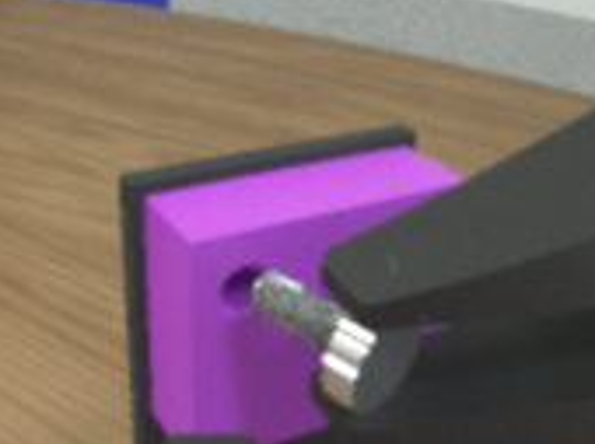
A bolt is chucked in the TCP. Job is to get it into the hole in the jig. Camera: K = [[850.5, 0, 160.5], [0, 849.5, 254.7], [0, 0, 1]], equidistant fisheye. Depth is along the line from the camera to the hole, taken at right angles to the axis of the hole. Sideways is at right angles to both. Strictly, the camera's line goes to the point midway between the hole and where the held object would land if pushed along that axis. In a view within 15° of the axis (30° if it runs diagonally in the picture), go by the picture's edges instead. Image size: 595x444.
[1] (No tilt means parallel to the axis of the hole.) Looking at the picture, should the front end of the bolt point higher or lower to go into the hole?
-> higher
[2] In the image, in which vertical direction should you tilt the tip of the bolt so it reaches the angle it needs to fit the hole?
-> Up
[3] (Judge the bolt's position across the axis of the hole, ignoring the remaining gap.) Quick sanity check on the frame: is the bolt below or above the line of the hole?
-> Above
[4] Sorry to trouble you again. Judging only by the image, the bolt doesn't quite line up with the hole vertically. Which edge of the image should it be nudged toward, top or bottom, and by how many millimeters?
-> Bottom, 2.5 mm
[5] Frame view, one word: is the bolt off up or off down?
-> up
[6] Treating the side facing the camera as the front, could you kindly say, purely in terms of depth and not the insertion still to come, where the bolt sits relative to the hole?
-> In front of it
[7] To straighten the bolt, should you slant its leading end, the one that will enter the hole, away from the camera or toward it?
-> away
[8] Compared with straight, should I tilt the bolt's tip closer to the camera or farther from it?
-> Farther from the camera.
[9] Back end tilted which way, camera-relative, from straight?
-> Away from the camera.
